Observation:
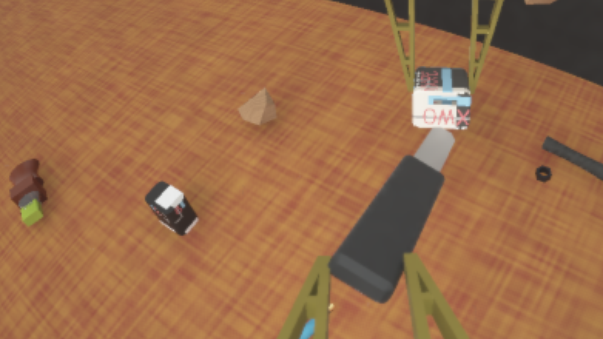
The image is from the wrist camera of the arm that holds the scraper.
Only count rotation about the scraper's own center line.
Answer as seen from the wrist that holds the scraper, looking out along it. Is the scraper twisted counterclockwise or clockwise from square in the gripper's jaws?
clockwise
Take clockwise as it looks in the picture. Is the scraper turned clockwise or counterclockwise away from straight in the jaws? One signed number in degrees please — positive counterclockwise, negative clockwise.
-27
